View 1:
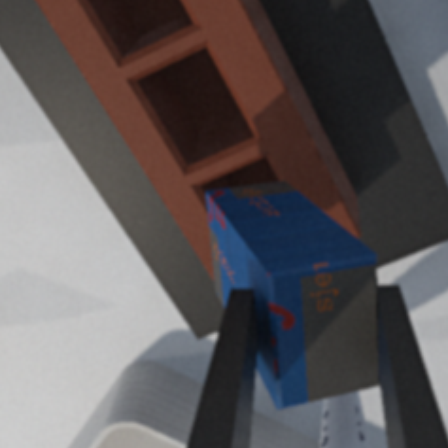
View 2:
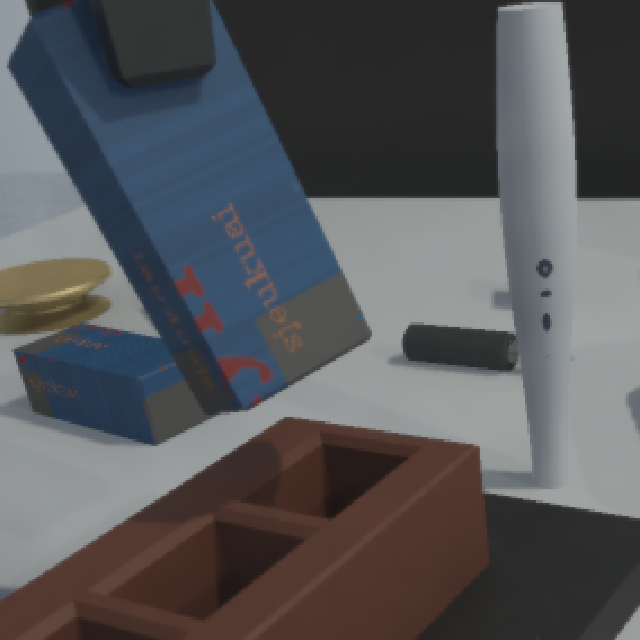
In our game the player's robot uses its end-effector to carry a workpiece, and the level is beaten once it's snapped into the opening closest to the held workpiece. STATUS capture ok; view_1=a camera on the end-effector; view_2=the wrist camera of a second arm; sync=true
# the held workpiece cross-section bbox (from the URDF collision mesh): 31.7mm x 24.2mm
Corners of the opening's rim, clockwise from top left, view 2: (234, 495), (321, 435), (410, 449), (329, 513)
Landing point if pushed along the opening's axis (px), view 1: (254, 201)

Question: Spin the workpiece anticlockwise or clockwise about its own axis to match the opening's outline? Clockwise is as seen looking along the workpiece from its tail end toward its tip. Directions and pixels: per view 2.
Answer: Anticlockwise
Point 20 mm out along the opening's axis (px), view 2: (309, 384)
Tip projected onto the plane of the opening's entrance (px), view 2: (307, 478)
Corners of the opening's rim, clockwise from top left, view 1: (198, 188), (265, 158), (308, 237), (244, 263)
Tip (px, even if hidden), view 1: (249, 235)
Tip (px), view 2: (288, 378)

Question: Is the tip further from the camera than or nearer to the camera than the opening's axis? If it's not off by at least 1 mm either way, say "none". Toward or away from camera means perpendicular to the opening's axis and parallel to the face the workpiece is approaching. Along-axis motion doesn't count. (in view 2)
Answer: Nearer

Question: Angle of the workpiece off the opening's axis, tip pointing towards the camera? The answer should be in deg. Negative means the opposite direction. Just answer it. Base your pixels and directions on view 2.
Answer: 12
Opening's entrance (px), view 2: (324, 472)
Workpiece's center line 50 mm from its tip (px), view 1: (298, 296)
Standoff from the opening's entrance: 22.6 mm
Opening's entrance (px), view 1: (254, 213)

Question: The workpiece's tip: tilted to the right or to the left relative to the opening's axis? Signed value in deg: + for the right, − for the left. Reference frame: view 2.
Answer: 18

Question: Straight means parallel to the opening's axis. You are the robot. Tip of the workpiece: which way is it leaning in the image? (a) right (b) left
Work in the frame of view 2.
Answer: a
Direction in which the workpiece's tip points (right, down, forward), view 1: [-0.33, -0.24, 0.91]
